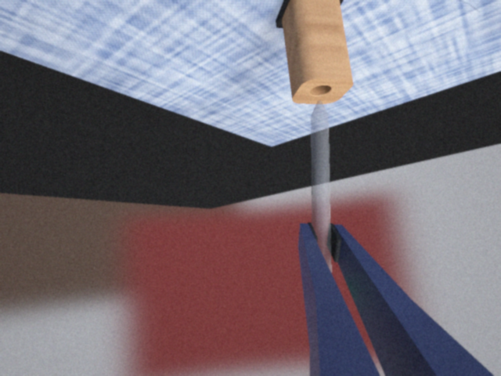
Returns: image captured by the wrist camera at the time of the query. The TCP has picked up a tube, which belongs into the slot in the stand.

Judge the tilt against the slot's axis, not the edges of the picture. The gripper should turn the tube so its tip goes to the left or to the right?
So the tip goes to the left.

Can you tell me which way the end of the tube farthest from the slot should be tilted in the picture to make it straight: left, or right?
Right

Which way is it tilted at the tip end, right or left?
right

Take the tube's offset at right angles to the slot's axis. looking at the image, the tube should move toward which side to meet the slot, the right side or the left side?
the right side

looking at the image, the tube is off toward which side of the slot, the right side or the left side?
the left side

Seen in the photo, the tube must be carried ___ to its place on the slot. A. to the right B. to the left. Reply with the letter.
A

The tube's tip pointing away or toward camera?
away
